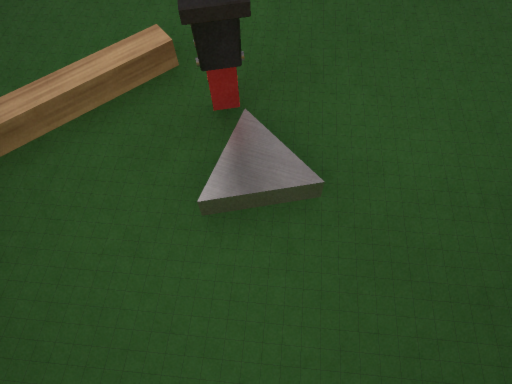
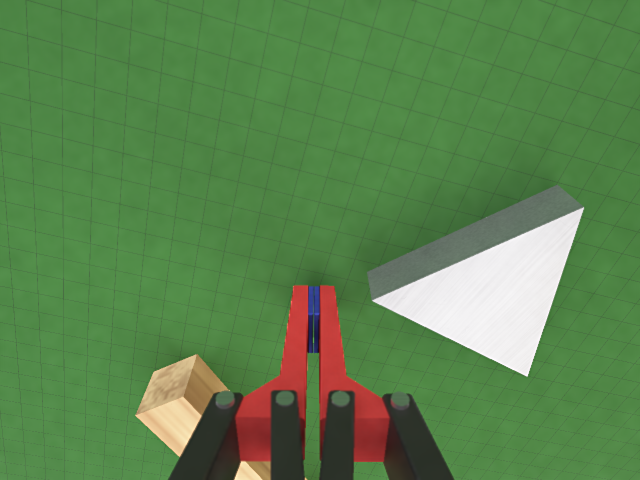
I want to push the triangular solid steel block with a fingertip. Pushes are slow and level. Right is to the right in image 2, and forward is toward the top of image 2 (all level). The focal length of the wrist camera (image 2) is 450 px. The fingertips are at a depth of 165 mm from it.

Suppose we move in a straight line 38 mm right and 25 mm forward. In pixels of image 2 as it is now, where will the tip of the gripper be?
(426, 247)

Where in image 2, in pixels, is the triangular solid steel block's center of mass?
(484, 286)

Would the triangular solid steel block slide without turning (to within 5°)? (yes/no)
no

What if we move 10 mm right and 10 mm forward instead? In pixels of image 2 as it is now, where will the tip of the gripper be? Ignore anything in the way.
(342, 281)

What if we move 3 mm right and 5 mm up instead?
(322, 313)
